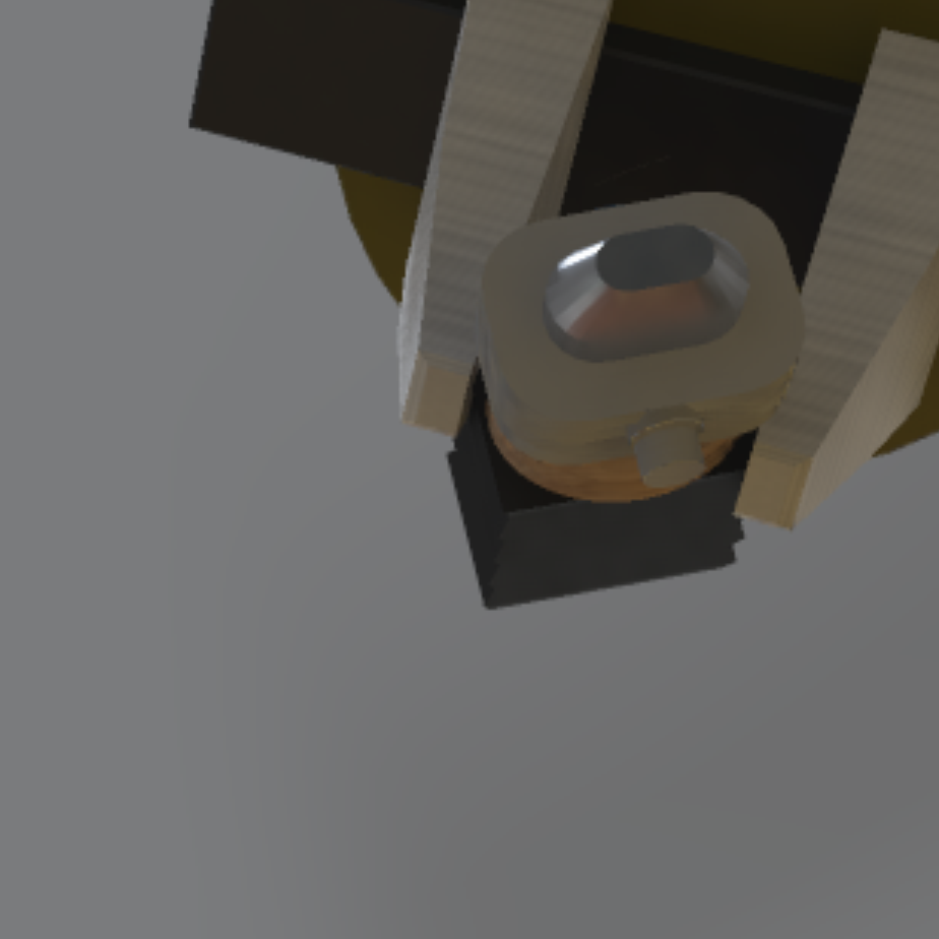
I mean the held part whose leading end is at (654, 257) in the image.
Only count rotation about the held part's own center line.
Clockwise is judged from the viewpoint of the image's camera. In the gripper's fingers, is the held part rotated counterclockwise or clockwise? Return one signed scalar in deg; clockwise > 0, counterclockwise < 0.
-29
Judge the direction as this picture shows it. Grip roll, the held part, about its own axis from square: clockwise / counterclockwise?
counterclockwise
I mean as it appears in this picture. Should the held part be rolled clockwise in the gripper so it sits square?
yes
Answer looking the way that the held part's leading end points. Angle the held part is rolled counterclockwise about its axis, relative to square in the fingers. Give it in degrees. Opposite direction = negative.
-29
